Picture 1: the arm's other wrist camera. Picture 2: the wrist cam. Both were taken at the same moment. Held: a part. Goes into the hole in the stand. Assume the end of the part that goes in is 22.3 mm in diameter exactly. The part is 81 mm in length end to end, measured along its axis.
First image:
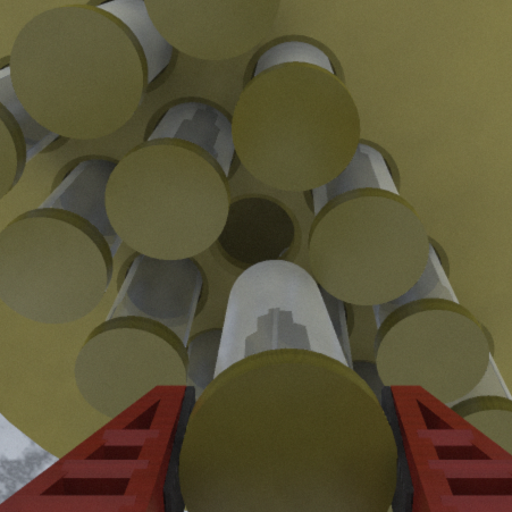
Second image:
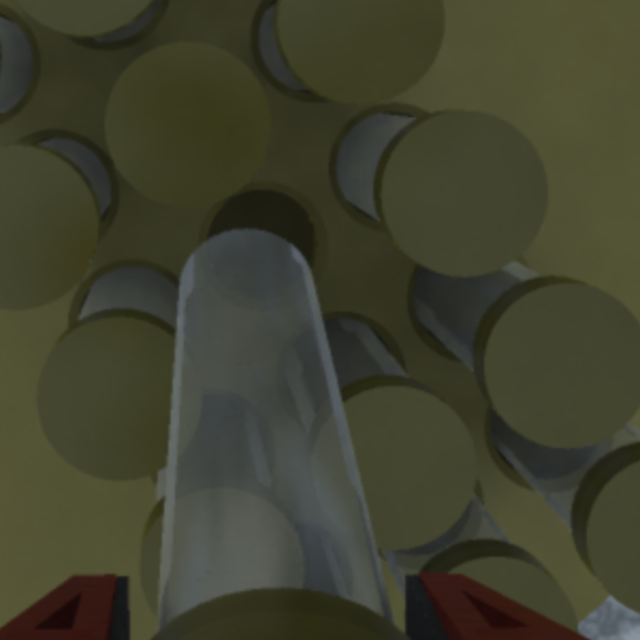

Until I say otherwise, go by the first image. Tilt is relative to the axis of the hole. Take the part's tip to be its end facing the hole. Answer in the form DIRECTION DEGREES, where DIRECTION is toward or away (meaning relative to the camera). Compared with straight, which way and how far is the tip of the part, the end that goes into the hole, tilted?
away 15
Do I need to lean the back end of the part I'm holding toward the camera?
No.
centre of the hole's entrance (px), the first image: [254, 237]
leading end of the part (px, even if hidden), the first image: [275, 304]
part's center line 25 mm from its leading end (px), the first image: [277, 335]
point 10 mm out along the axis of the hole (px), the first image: [252, 252]
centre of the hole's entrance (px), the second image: [263, 246]
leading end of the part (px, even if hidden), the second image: [246, 287]
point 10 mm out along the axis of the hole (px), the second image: [268, 255]
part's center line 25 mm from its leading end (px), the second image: [253, 372]
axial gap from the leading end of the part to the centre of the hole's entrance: 39 mm
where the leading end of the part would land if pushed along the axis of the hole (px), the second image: [231, 245]
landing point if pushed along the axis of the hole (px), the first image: [277, 238]
